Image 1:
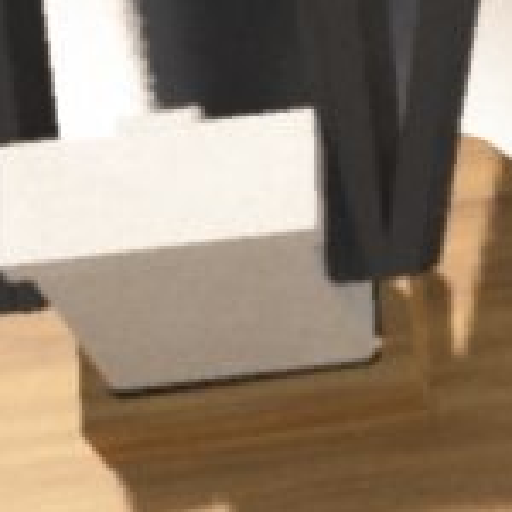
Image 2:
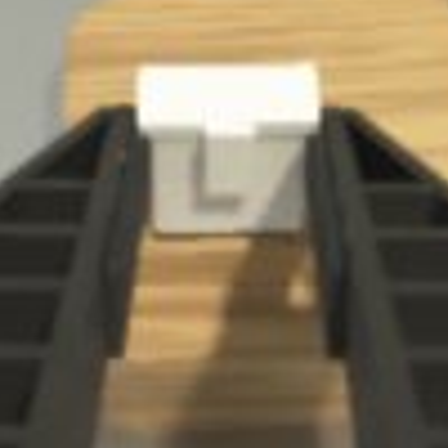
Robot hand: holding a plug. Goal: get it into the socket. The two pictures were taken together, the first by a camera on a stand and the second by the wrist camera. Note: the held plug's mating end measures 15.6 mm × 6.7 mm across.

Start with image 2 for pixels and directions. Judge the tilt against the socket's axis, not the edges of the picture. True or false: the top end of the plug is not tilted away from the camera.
True
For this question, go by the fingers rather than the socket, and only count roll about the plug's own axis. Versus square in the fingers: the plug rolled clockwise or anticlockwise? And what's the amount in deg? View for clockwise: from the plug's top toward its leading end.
2.0° anticlockwise
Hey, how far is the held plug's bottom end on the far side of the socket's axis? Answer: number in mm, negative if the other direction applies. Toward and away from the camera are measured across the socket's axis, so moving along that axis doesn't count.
0
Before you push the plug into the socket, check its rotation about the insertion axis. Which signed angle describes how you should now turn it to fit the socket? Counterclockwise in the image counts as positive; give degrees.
+1.6°
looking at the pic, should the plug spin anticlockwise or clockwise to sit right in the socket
anticlockwise
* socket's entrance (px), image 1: (243, 326)
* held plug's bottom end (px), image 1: (242, 324)
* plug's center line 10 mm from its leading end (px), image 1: (196, 251)
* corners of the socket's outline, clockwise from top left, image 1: (104, 290), (375, 251), (384, 363), (109, 402)
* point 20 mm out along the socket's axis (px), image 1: (152, 187)
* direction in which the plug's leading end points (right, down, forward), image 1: [0.05, 0.41, 0.91]
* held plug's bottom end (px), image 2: (227, 208)
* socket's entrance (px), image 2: (227, 211)
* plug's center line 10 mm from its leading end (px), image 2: (227, 147)
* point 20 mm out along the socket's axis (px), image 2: (225, 76)
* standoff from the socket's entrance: 0 mm
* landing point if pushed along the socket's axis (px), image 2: (227, 210)
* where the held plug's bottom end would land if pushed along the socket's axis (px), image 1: (243, 327)
